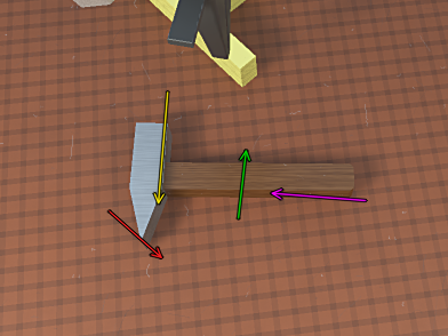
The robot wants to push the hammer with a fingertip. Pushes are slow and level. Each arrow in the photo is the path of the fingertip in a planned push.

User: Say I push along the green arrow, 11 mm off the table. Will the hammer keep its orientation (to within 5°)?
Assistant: No.
